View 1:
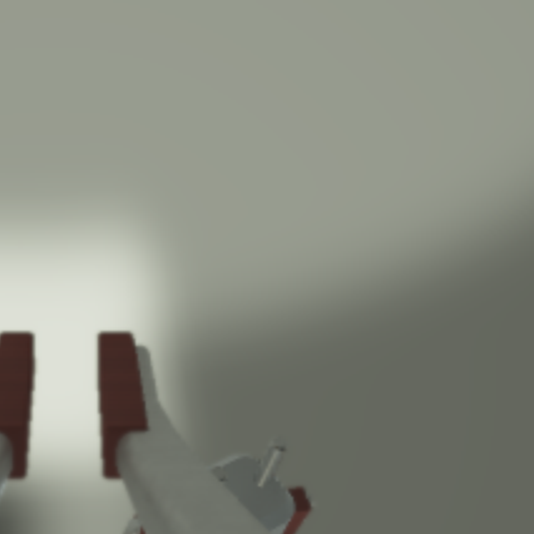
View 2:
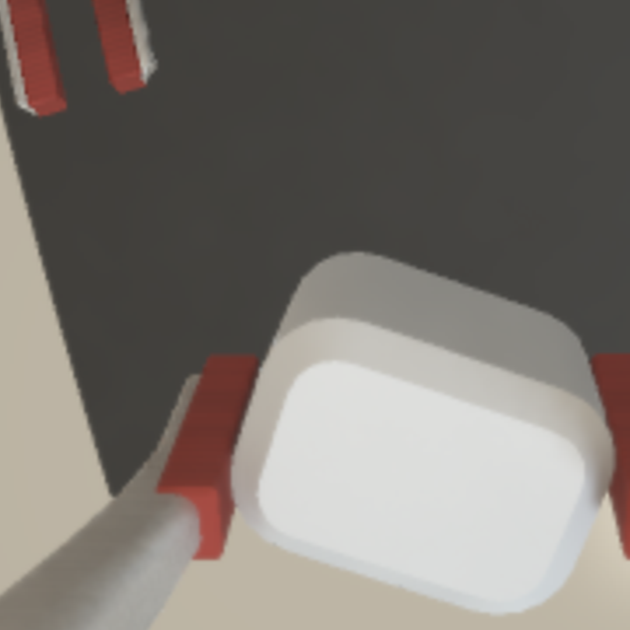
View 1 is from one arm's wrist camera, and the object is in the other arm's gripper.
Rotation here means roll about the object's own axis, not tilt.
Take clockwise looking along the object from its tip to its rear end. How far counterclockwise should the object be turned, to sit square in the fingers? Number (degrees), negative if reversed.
-19.5

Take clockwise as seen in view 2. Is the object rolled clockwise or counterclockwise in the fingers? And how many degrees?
clockwise, 19.5°

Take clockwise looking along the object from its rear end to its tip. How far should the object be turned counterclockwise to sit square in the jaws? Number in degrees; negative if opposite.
19.5

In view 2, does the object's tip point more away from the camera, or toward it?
away

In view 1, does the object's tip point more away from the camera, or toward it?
toward
